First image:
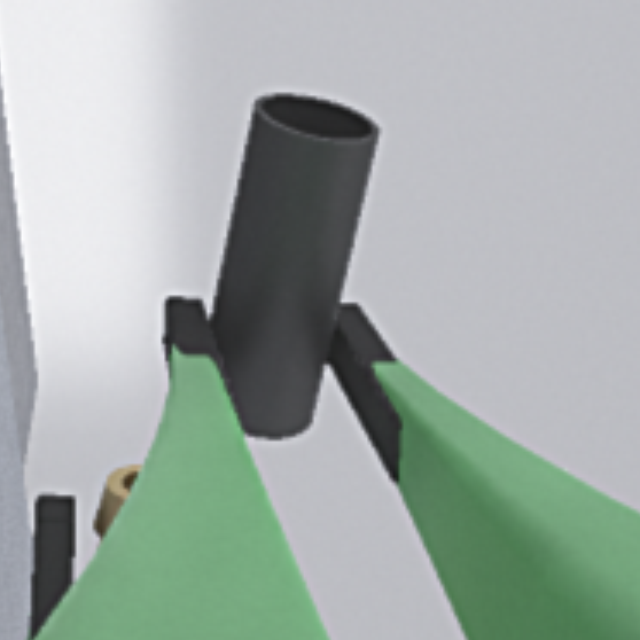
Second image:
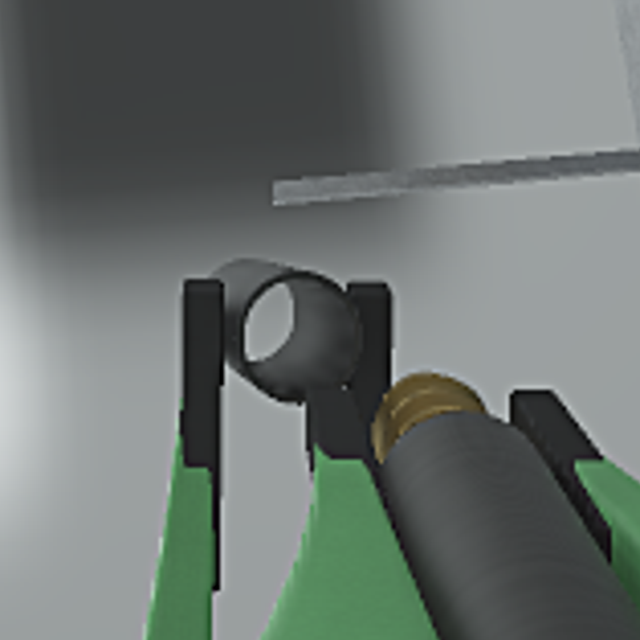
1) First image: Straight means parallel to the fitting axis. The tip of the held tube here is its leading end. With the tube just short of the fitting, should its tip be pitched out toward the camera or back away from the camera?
Out toward the camera

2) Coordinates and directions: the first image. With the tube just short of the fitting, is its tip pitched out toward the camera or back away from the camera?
Back away from the camera

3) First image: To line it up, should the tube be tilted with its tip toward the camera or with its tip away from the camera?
Tilt it 10° with its tip toward the camera.

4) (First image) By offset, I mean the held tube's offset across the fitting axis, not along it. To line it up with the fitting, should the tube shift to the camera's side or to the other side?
the camera's side

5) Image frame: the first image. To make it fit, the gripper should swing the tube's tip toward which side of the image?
Right

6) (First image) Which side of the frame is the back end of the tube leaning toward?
Right

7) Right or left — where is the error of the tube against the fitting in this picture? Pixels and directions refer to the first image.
Right
